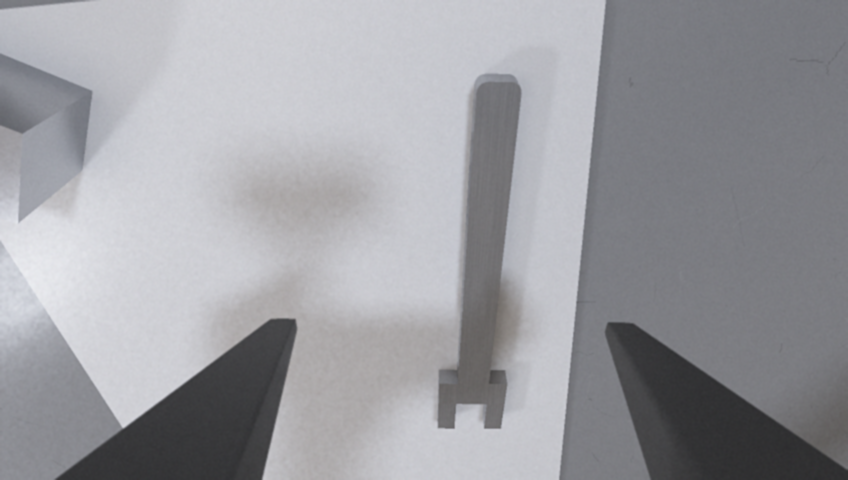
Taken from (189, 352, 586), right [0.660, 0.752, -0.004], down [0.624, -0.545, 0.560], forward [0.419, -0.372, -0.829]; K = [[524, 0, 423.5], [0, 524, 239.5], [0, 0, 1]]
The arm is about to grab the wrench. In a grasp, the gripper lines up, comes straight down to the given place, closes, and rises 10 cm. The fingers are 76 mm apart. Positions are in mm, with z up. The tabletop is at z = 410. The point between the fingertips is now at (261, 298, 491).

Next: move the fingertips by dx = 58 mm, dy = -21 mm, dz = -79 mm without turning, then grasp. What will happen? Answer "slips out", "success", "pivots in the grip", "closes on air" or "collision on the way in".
success

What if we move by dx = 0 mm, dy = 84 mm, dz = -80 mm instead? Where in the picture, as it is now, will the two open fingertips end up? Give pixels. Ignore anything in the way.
(528, 15) and (771, 19)

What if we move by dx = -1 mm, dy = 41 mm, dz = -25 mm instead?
(418, 176) and (715, 180)

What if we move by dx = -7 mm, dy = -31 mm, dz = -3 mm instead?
(202, 358) and (486, 362)

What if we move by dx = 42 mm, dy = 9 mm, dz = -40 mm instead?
(434, 298) and (660, 301)
